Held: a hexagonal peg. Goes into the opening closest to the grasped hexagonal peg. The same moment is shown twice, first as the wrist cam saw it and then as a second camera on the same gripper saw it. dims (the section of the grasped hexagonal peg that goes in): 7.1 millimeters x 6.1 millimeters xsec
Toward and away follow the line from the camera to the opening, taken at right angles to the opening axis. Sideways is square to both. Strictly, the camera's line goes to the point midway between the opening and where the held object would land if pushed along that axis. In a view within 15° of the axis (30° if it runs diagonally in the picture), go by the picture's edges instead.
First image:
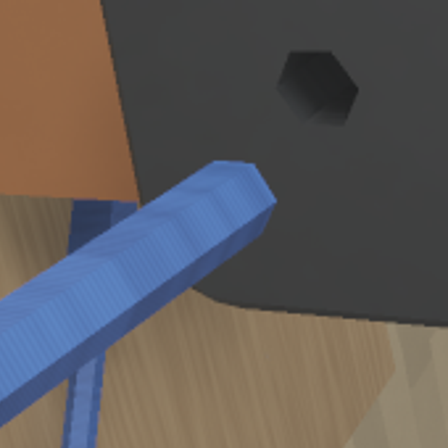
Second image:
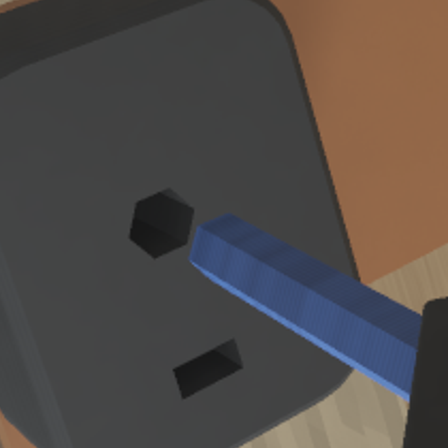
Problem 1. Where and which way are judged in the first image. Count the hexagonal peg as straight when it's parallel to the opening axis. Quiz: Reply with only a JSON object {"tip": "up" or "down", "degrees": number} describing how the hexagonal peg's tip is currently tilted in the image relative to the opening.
{"tip": "down", "degrees": 4}

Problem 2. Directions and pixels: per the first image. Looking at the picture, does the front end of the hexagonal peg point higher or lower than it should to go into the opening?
lower

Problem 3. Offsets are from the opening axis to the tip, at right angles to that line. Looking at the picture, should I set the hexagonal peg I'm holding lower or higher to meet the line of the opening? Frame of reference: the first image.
higher
